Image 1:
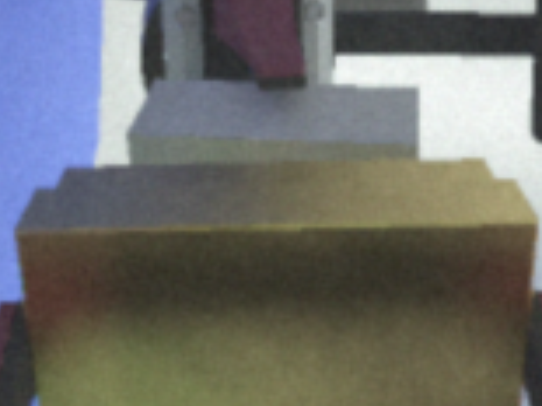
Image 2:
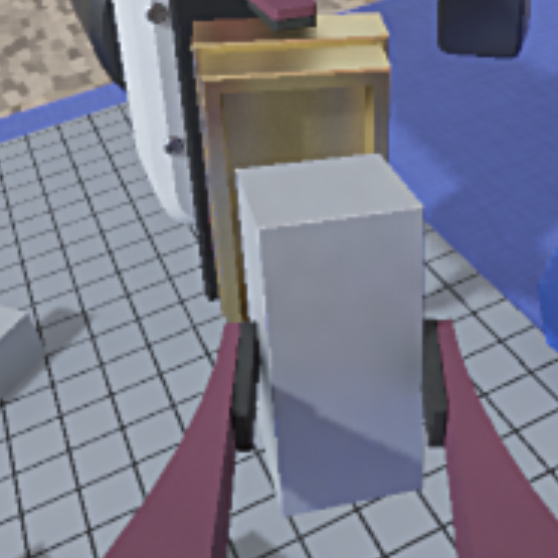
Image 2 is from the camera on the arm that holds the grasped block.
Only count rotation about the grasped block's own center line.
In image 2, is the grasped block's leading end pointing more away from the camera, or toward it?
Away
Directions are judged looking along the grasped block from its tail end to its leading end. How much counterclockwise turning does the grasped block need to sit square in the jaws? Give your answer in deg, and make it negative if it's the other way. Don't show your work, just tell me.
-2
